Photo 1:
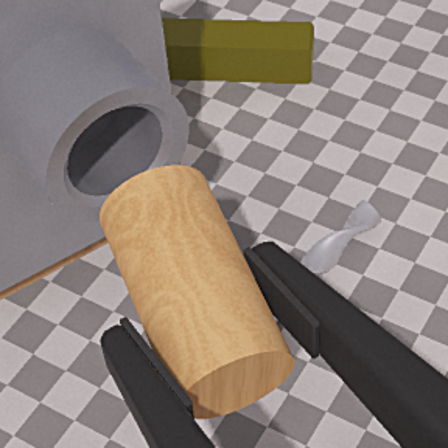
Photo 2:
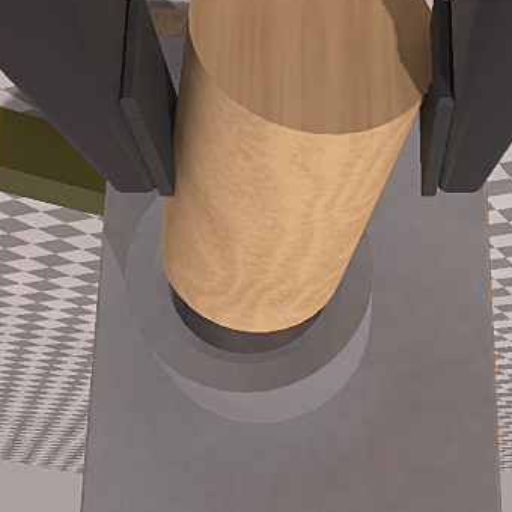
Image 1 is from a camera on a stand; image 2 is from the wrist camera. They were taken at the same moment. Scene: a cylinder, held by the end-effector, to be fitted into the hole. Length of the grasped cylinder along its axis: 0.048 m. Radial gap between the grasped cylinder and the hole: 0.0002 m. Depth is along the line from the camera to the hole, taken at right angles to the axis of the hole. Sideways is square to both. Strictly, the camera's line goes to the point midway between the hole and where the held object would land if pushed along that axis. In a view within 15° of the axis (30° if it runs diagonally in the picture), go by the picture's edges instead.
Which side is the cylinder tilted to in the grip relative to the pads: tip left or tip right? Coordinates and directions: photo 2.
Left

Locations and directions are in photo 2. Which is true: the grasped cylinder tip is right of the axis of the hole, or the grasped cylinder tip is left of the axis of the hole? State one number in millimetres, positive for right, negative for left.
1.5

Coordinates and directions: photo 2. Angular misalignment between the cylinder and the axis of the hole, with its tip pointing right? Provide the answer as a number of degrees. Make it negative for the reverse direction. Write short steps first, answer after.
Tip at [254, 246]
30 mm back along its center line: [288, 126]
If it were straight, that would be at [232, 160]
The difference has a component of 63.8 px right
At about 8.82 px/mm, that's 63.8 / 8.82 = 7.2 mm
Its back end leans asin(7.2 / 30) = 14° that way, so its tip points left
Final answer: -14

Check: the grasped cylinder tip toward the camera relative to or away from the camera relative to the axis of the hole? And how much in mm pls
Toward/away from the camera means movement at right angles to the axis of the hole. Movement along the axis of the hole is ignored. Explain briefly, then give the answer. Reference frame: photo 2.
Photo 2: tip at [254, 246], hole at [249, 269]
Photo 1: tip at [154, 203], hole at [120, 156]
Let g be the gap along the axis, d the offset away from photo 2's camera, and s the offset to the right in photo 2
s ≈ 1.5 mm
In photo 2 it looks 2.9 mm out along the axis: 0.31 g + 0.95 d - 0.01 s = 2.9
In photo 1 it looks 12.7 mm out along the axis: 0.75 g + 0.66 d - 0.06 s = 12.7
Solving: g = 20.1 mm, d = -3.5 mm
Final answer: 3.5 mm toward

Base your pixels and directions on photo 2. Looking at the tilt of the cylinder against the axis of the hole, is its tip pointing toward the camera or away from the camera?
Toward

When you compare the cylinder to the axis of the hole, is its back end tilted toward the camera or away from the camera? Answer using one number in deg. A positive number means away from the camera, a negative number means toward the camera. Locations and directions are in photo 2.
6
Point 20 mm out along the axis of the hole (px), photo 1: [164, 206]
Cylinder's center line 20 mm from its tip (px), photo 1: [186, 274]
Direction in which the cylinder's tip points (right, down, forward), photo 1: [-0.39, -0.78, 0.49]
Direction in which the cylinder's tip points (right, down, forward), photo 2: [-0.21, 0.47, 0.86]
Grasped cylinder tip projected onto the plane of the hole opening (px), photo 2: [264, 288]
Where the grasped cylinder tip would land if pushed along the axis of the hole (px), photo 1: [109, 152]

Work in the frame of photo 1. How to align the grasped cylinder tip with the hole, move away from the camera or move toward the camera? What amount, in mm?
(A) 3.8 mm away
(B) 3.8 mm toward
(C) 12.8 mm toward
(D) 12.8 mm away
A

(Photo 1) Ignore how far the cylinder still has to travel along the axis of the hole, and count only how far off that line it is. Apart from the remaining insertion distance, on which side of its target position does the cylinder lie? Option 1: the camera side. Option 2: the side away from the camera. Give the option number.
1

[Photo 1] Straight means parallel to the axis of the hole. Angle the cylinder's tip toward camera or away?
away

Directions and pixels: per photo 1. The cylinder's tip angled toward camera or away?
toward
